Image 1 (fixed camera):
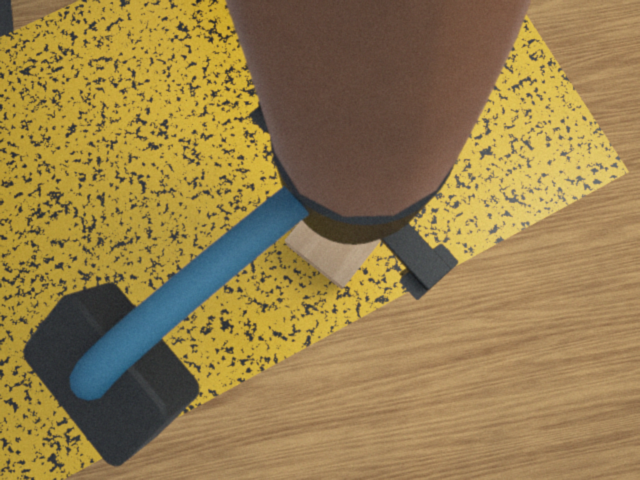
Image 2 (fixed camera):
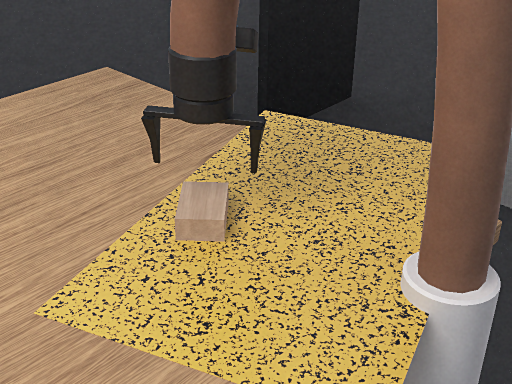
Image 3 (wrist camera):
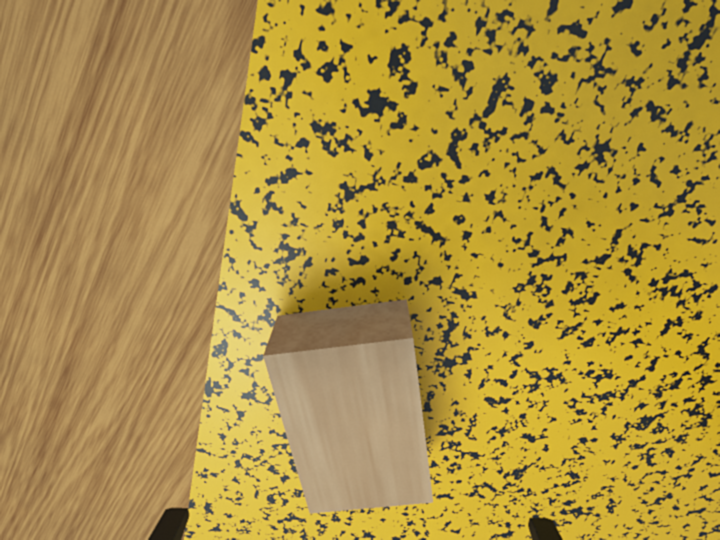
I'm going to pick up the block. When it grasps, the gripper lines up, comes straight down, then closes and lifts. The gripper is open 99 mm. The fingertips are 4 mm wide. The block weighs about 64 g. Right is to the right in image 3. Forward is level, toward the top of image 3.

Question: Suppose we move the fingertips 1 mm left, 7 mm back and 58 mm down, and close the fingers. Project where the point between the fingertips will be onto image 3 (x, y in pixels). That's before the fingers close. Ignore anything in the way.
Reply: (359, 398)

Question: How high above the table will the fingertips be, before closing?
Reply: 5 mm

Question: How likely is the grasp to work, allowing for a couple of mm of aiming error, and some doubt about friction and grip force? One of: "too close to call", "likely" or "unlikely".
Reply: likely

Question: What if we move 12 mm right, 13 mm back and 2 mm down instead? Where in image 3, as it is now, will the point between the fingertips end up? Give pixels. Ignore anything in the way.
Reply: (396, 539)
